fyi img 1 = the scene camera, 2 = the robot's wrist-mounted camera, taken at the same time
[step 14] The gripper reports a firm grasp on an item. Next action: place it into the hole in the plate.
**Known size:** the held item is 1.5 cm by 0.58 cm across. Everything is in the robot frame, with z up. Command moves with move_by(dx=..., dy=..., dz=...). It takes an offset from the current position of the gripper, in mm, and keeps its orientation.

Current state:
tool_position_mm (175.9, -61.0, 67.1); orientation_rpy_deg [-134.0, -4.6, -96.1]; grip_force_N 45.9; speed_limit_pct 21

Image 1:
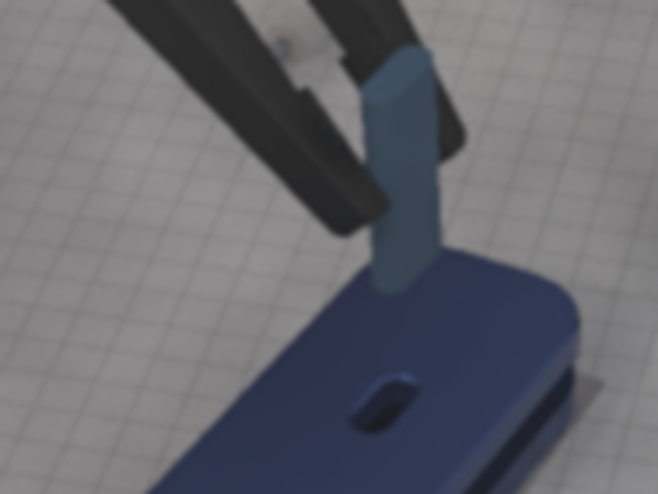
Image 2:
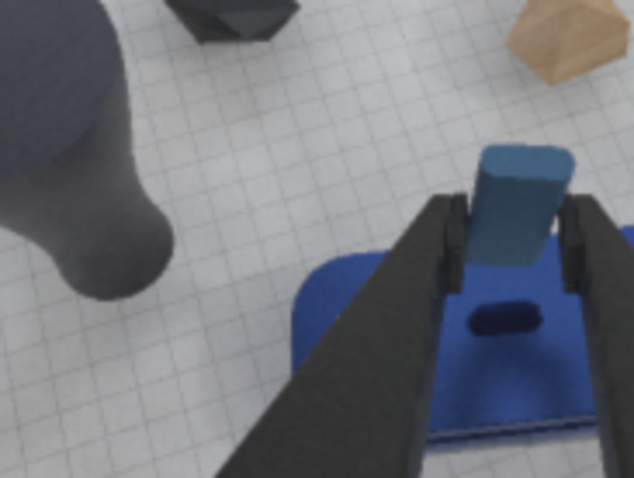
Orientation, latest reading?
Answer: [-134.0, -4.6, -96.1]

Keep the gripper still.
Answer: move_by(dx=0.0, dy=0.0, dz=0.0)
